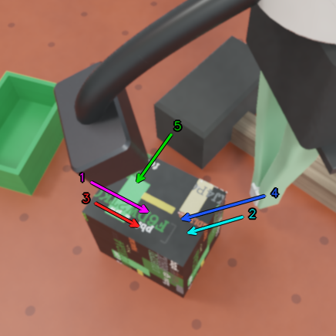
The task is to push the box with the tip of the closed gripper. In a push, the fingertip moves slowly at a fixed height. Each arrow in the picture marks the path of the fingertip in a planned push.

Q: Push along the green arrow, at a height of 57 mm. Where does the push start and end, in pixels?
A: From (171, 134) to (137, 181)

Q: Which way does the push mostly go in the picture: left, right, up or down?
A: down

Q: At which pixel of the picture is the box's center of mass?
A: (158, 224)

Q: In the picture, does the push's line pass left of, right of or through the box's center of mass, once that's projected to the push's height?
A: Left of it

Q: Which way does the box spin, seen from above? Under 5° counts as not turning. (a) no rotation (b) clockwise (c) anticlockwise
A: c
